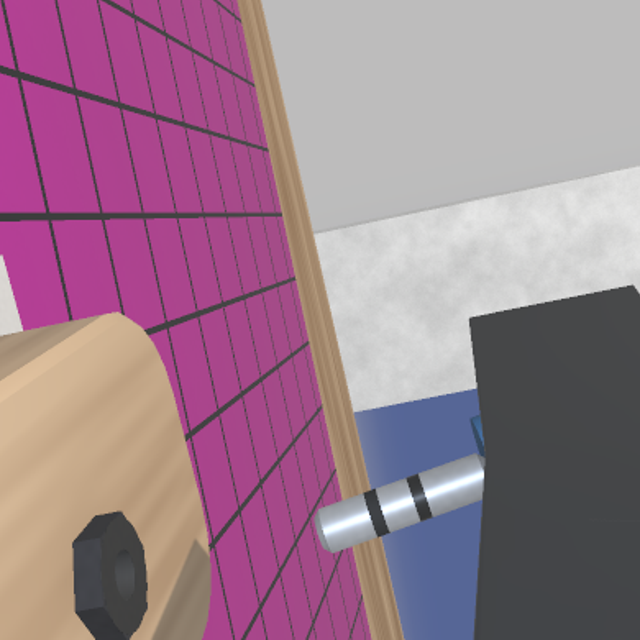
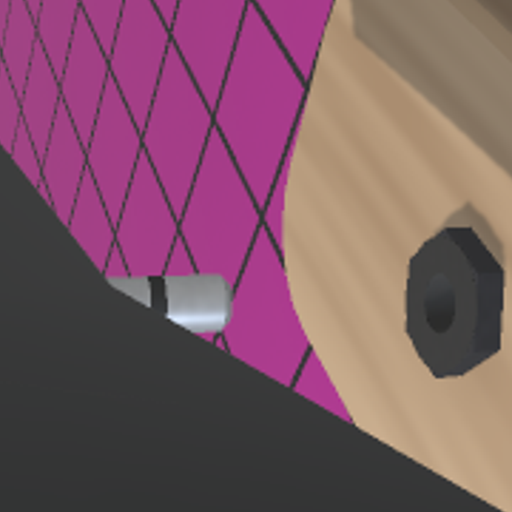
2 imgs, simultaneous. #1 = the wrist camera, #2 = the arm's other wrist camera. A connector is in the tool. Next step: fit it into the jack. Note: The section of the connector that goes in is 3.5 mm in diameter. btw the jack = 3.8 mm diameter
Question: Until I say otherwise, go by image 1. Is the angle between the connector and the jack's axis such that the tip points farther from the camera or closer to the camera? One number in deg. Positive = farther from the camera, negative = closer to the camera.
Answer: -6

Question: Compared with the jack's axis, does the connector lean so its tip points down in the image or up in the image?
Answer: down

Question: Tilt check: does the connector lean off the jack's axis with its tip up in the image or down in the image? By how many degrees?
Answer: down, 9°

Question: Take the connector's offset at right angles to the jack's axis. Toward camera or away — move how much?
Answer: 1 mm toward the camera.

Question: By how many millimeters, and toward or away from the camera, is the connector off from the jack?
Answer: 1 mm away from the camera.
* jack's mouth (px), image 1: (124, 574)
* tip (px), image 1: (319, 533)
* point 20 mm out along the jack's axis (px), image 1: (377, 527)
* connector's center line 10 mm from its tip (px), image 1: (441, 489)
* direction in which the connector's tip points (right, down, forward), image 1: [-0.94, 0.32, -0.06]
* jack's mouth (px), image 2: (440, 304)
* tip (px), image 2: (227, 302)
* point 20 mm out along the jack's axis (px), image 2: (162, 322)
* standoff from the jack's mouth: 15 mm
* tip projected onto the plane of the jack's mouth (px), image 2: (432, 289)
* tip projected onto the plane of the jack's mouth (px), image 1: (130, 568)
